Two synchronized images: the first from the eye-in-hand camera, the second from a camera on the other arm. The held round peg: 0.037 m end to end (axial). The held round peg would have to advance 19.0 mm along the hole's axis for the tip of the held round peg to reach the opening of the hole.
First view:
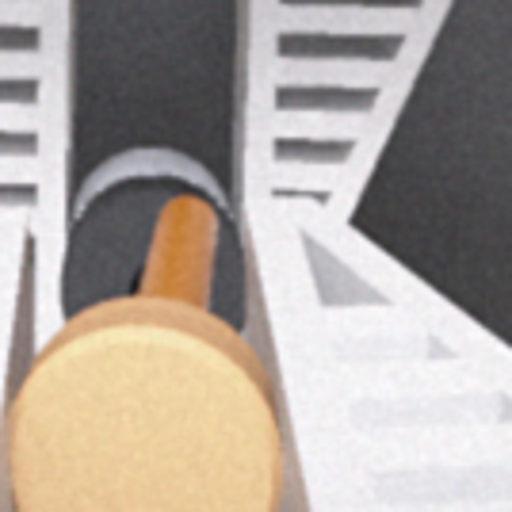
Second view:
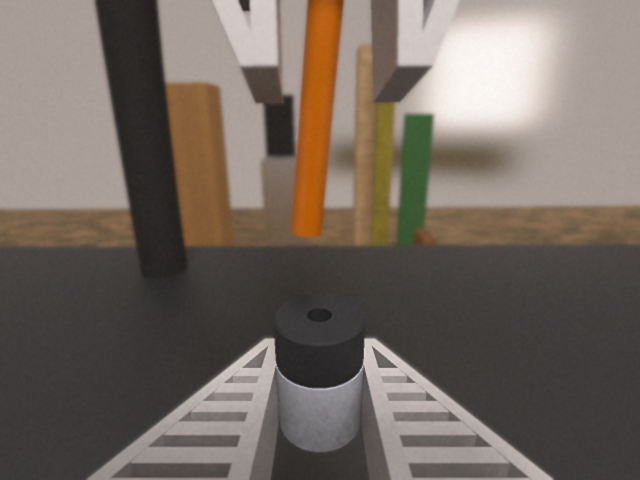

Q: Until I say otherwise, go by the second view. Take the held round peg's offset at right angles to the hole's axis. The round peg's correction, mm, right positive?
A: 2 mm
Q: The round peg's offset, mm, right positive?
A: -2 mm
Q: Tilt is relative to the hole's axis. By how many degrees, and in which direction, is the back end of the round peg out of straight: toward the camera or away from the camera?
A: 5°, away from the camera
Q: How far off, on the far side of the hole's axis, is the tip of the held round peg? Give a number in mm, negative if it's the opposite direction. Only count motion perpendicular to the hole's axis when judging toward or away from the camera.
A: -9
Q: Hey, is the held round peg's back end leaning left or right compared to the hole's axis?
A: right
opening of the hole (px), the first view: (155, 289)
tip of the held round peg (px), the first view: (187, 226)
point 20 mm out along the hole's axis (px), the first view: (161, 362)
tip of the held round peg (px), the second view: (306, 232)
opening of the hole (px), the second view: (319, 314)
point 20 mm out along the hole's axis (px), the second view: (318, 207)
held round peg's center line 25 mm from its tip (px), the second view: (323, 27)
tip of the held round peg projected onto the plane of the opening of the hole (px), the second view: (308, 348)
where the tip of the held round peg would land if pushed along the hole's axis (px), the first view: (177, 178)
